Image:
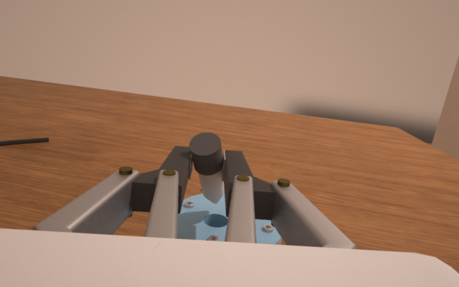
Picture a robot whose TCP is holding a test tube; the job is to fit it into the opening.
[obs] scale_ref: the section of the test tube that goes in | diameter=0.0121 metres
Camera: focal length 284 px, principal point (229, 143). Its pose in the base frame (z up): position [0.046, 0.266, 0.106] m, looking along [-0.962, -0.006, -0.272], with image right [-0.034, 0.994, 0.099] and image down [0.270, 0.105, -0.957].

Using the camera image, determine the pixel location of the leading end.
(215, 201)

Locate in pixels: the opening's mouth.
(215, 220)

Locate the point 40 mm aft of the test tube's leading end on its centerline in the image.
(207, 155)

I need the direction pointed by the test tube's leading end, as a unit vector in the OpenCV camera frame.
[0.06, 0.69, 0.72]

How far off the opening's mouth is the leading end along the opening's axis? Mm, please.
6.3 mm

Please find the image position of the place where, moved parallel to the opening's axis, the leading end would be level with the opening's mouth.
(214, 211)

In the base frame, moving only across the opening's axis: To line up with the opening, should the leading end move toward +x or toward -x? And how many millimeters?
+x, 9.6 mm

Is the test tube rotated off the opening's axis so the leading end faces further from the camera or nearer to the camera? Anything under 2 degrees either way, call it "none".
further

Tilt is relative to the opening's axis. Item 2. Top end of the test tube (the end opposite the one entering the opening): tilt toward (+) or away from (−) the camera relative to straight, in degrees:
31°

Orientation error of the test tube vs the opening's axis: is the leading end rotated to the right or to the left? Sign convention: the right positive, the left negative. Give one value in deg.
8

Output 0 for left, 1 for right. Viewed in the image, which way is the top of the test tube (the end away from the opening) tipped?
0

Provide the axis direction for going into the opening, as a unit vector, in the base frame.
[0.00, 0.00, -1.00]

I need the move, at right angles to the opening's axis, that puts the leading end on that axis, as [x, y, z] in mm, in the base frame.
[9.6, 1.6, 0.0]

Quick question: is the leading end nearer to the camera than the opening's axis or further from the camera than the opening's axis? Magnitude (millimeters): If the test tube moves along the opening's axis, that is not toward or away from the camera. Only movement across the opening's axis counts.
further, 9.7 mm

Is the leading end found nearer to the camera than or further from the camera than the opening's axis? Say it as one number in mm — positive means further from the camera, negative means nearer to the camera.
9.7
